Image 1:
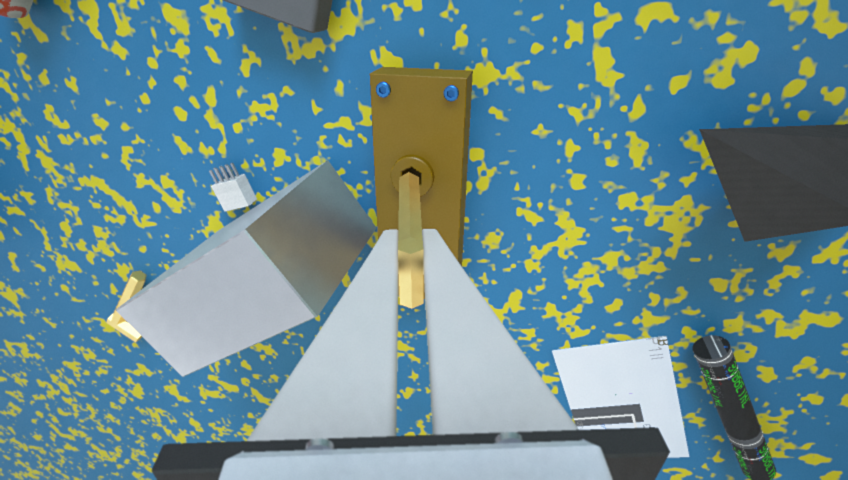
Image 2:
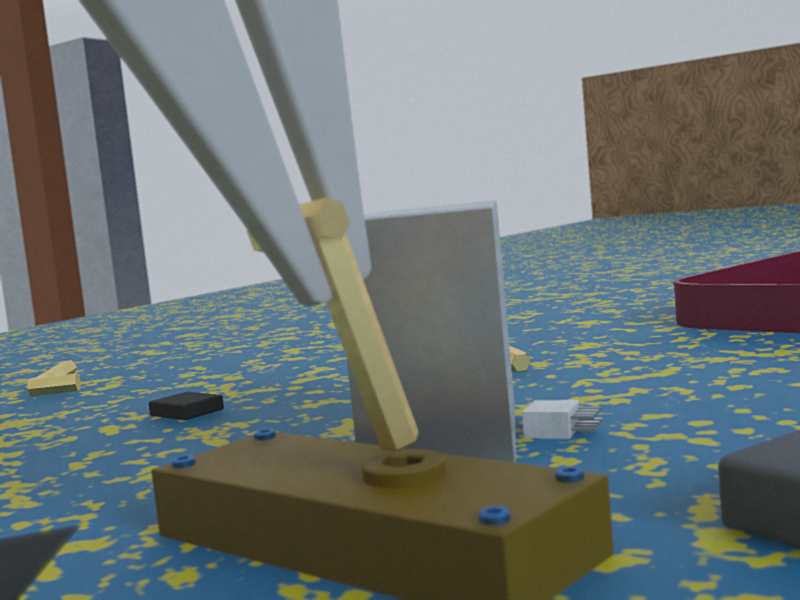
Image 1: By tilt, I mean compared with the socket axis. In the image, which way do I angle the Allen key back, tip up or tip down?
Tip down
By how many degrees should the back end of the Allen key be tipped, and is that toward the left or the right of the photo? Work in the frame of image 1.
15°, toward the left.
